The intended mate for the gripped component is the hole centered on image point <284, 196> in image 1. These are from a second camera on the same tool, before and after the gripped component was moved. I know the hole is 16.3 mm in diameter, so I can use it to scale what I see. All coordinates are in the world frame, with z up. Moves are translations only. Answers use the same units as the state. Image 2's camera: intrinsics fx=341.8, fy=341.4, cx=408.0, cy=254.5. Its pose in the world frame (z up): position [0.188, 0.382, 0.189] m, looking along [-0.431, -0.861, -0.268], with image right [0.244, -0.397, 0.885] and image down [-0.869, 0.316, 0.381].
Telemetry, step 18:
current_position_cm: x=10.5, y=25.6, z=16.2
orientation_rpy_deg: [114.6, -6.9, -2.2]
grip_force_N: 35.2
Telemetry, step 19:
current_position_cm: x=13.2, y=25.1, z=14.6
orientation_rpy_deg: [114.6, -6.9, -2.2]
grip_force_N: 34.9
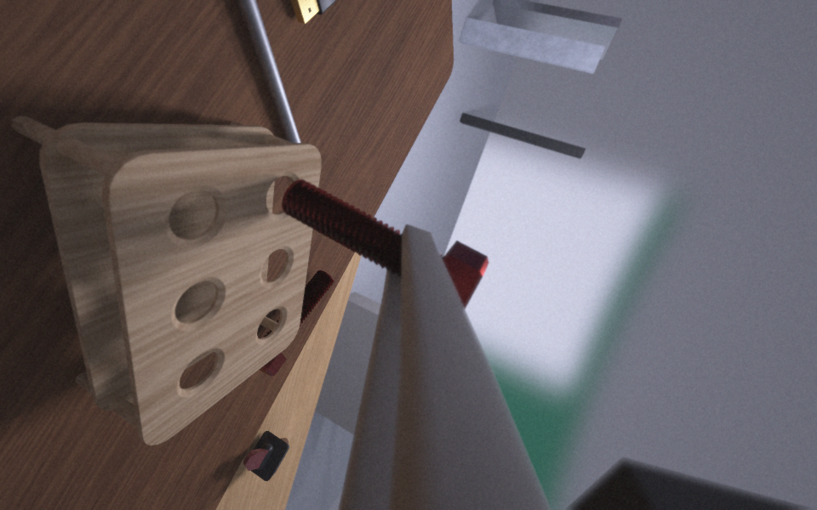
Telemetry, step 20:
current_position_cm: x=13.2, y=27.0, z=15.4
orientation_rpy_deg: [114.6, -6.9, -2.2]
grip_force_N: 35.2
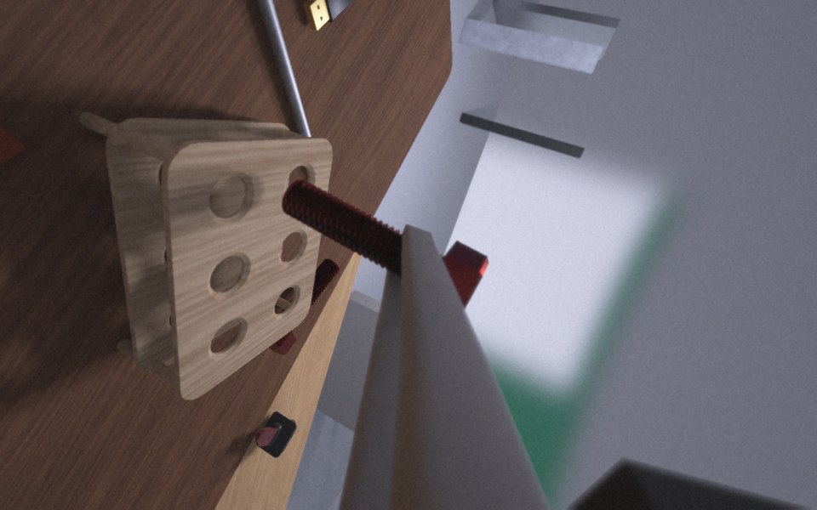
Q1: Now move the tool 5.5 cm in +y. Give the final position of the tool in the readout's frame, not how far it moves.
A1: x=13.2, y=32.5, z=15.4

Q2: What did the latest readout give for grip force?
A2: 35.2 N
